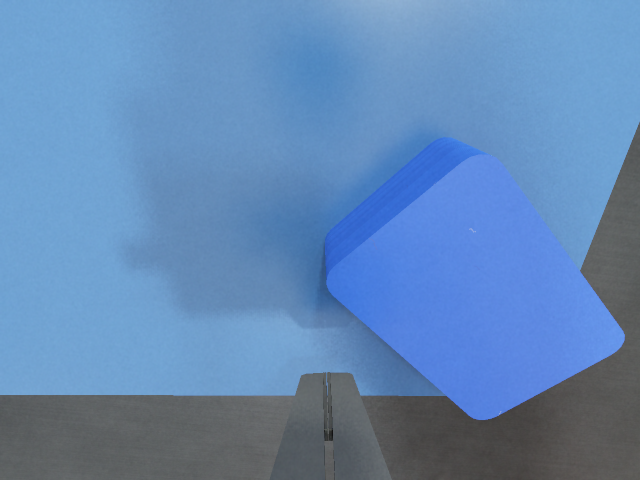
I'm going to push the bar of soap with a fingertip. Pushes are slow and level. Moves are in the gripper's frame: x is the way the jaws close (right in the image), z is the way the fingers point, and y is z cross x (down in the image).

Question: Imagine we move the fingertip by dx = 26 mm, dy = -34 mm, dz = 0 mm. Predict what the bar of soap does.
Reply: It slides, and turns clockwise by about 20° (seen from above).
